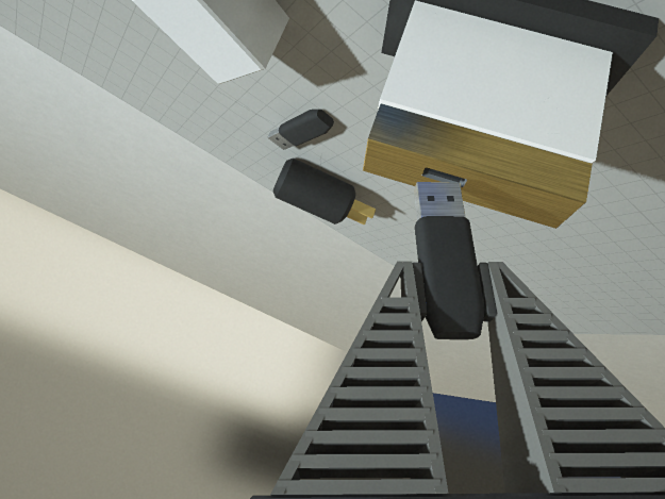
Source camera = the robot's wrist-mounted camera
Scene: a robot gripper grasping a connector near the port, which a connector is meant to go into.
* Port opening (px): [444, 177]
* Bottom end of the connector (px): [436, 186]
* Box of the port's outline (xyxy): [421, 167, 467, 188]
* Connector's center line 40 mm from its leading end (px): [455, 322]
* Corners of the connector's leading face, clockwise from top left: [416, 181], [460, 181], [455, 191], [413, 191]
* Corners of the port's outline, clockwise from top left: [425, 167], [467, 179], [462, 188], [421, 175]
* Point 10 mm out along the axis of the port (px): [435, 206]
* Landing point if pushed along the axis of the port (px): [442, 166]
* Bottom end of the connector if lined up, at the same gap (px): [438, 197]

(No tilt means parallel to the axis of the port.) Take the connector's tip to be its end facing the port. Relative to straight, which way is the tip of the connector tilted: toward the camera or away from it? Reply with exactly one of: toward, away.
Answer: away

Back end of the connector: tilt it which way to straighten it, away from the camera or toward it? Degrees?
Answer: Away from the camera, 7°

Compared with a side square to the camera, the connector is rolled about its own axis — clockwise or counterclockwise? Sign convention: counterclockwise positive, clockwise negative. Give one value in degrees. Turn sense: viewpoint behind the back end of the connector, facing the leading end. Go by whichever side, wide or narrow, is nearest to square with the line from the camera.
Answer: -17

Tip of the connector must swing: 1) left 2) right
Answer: 2

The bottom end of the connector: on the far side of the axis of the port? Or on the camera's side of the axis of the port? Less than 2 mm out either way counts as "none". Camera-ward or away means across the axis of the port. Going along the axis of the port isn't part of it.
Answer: Camera's side
